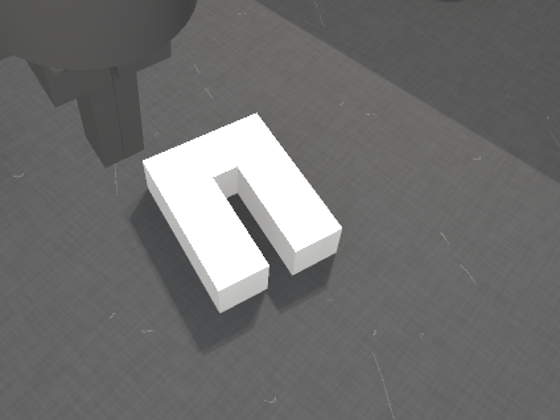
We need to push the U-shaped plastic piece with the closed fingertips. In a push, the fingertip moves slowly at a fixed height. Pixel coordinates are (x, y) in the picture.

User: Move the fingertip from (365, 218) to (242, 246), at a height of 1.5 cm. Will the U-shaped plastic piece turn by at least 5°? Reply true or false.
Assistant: true

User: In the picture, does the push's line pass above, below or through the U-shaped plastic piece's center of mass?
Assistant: Below it

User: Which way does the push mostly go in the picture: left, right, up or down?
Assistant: left
